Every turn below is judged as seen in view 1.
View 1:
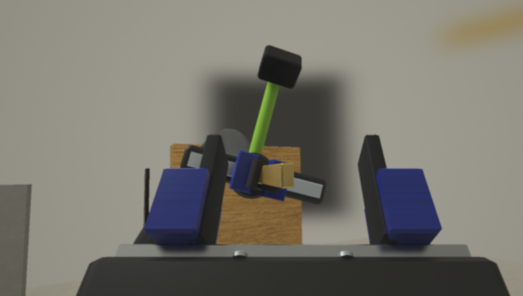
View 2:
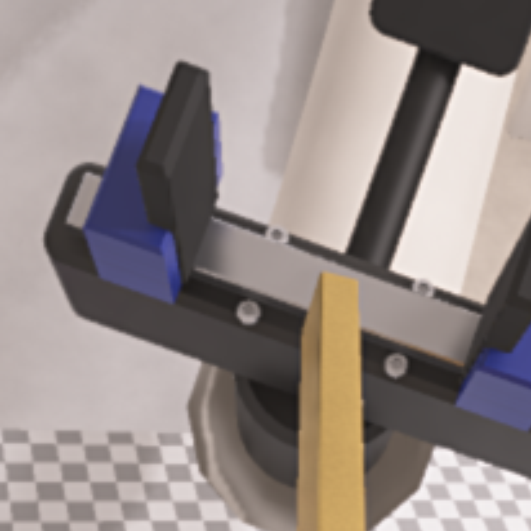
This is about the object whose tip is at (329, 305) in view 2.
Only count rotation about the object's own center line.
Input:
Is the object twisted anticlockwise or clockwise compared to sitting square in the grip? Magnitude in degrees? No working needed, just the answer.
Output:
anticlockwise, 15°

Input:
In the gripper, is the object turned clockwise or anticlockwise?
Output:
anticlockwise
